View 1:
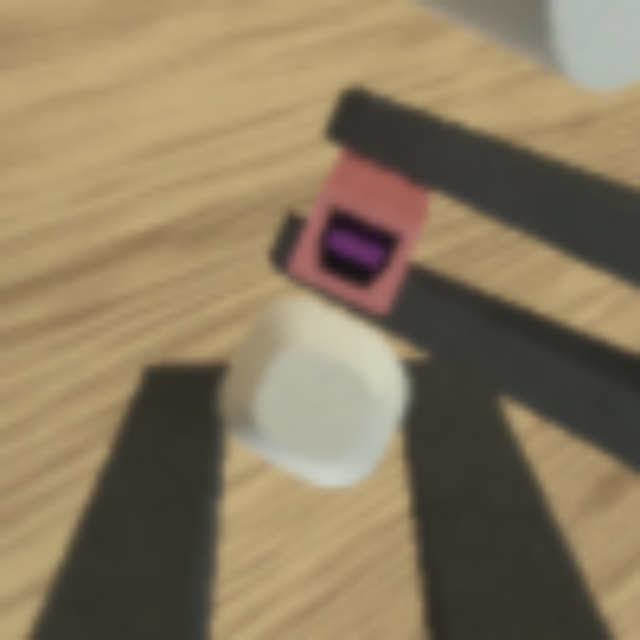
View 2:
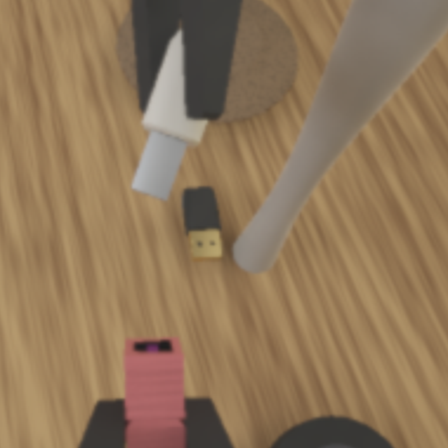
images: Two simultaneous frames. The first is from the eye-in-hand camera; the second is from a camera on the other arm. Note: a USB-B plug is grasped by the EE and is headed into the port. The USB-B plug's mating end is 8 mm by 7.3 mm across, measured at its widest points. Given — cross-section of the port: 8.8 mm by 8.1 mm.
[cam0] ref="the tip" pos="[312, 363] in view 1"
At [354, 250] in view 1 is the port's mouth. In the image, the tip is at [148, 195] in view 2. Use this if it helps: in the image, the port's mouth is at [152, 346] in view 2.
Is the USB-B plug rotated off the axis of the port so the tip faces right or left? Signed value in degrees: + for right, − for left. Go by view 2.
-21
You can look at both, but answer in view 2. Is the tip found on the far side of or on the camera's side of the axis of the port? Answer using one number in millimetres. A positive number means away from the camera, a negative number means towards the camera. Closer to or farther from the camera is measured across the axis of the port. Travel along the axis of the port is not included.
0
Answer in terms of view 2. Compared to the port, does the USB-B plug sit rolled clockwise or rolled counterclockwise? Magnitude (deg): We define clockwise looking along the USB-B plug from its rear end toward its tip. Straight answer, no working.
Clockwise, 2°
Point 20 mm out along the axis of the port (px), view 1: [329, 318]
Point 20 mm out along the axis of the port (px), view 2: [150, 250]
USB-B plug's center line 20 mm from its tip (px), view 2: [183, 97]
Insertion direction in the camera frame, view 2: [0.03, 0.99, 0.14]
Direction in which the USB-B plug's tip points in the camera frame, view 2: [-0.34, 0.93, 0.13]
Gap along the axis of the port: 31 mm
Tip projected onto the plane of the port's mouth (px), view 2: [152, 346]
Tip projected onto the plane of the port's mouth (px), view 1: [353, 250]
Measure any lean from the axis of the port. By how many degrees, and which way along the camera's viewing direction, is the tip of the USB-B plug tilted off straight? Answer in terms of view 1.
21° away from the camera
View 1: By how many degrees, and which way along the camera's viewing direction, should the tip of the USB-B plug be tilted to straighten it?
21° toward the camera
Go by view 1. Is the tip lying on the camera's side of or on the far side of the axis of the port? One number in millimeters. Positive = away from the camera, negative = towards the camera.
0
